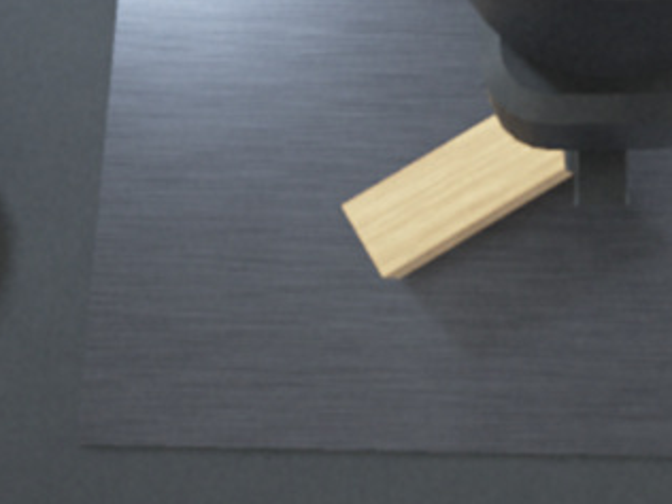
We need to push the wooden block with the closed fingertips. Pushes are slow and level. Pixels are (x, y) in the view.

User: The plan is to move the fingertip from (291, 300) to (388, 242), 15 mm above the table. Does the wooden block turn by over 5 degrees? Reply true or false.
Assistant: false
